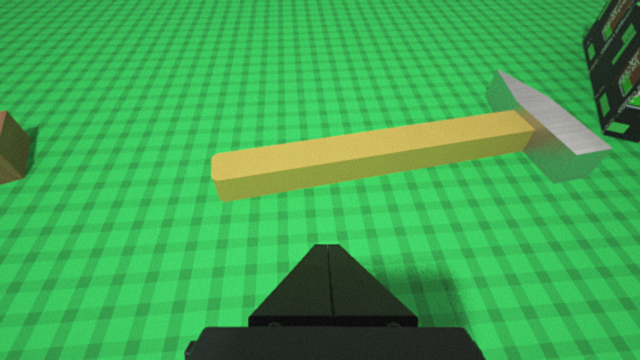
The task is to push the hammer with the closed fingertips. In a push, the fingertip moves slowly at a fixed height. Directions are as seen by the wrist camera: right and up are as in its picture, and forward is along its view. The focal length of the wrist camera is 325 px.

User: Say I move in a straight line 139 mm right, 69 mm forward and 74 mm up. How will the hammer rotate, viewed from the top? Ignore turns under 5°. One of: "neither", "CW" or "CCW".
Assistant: CW

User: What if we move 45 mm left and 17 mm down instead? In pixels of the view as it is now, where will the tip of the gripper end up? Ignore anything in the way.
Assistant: [242, 282]

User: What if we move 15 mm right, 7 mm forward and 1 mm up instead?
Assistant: [353, 246]

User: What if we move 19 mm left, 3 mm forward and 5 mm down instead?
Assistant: [292, 258]
